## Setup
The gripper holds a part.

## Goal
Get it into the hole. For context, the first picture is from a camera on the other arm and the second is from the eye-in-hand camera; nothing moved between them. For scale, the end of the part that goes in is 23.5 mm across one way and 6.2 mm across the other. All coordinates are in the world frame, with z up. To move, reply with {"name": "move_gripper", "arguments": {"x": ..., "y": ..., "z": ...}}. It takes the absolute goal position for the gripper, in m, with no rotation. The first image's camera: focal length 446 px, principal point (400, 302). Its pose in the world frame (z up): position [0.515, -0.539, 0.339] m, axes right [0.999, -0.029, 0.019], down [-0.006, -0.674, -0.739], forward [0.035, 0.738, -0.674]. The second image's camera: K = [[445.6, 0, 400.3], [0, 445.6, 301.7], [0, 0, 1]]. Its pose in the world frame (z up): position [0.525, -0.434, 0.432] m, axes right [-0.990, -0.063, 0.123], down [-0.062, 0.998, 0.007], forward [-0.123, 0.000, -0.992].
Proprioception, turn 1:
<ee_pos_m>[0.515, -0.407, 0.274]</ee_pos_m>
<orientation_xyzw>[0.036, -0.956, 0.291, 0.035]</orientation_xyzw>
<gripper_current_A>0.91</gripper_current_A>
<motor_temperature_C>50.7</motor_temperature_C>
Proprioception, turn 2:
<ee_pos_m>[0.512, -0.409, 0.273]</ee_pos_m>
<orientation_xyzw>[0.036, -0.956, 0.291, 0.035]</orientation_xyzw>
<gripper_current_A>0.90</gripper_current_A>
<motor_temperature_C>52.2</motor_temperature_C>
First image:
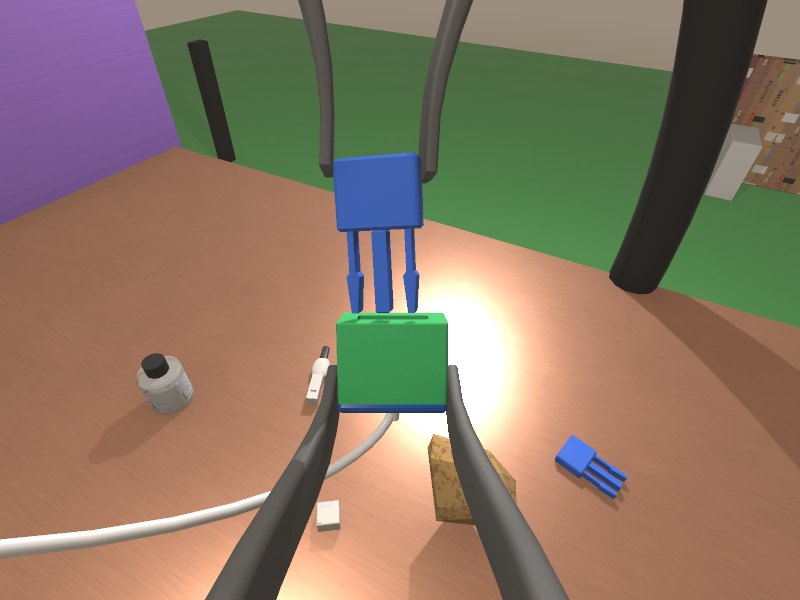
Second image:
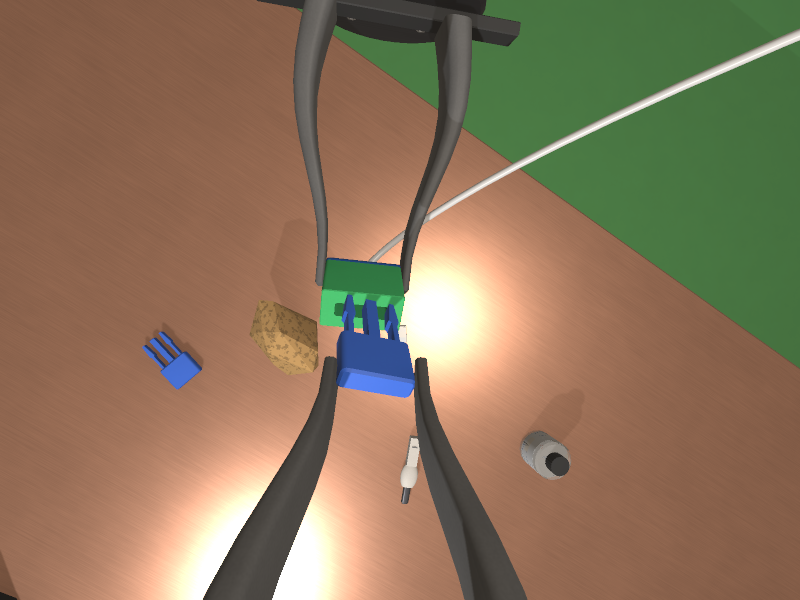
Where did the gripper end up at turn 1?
[0.515, -0.407, 0.274]
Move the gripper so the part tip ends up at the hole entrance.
{"name": "move_gripper", "arguments": {"x": 0.515, "y": -0.406, "z": 0.267}}
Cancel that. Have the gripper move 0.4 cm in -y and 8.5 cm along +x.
{"name": "move_gripper", "arguments": {"x": 0.597, "y": -0.413, "z": 0.273}}
